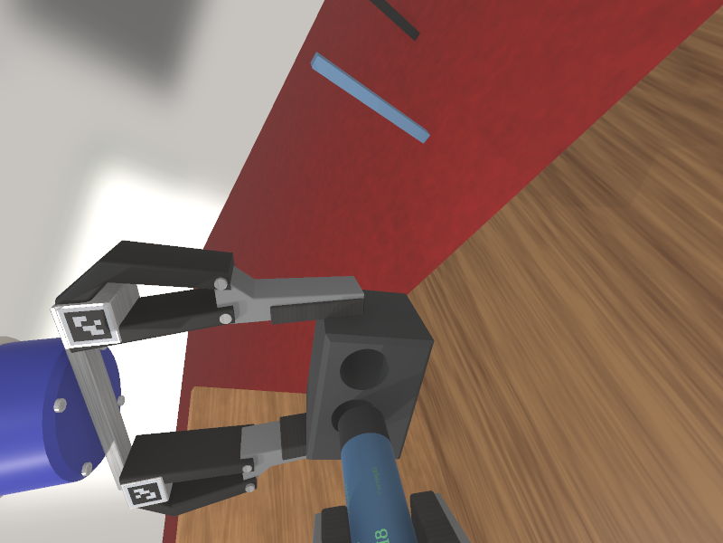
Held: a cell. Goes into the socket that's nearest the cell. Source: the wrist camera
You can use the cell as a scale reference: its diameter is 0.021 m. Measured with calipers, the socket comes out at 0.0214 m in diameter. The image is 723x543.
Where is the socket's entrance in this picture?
[354, 417]

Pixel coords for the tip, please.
[361, 423]

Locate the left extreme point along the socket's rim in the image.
[331, 422]

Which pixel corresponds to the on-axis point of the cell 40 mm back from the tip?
[378, 514]

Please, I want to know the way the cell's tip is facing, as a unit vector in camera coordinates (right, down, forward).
[-0.14, -0.39, 0.91]

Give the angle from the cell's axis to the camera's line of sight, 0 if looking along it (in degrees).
47 degrees

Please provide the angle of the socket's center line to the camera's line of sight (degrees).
46 degrees

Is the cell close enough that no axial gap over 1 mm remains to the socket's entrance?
No

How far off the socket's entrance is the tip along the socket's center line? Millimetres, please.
2.9 mm

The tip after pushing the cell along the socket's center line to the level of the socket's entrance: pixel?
[360, 418]

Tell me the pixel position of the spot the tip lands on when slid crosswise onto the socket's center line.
[355, 422]

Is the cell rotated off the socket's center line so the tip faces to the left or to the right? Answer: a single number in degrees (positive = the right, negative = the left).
0

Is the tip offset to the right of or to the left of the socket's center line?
Right
